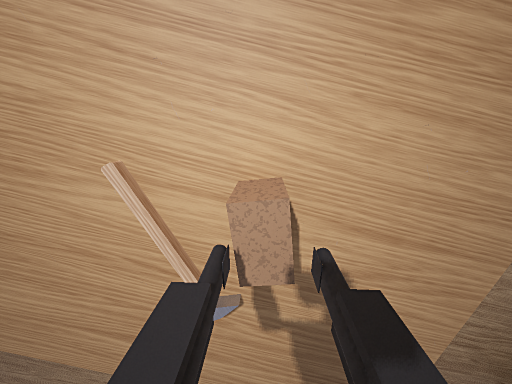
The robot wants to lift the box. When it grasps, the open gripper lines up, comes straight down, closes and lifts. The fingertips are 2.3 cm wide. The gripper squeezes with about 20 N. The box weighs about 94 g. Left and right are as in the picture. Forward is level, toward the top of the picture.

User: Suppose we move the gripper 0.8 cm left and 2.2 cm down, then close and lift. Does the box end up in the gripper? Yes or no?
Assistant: Yes

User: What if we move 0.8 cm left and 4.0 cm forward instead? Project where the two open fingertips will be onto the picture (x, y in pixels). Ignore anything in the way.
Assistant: (217, 211) and (306, 213)
